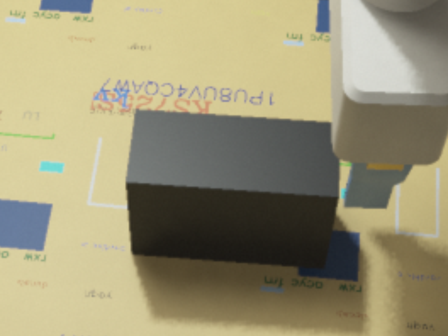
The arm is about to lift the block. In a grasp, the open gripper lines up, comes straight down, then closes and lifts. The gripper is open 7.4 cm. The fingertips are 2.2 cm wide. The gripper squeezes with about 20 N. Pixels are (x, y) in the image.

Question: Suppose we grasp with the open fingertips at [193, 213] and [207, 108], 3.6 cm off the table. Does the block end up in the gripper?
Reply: No
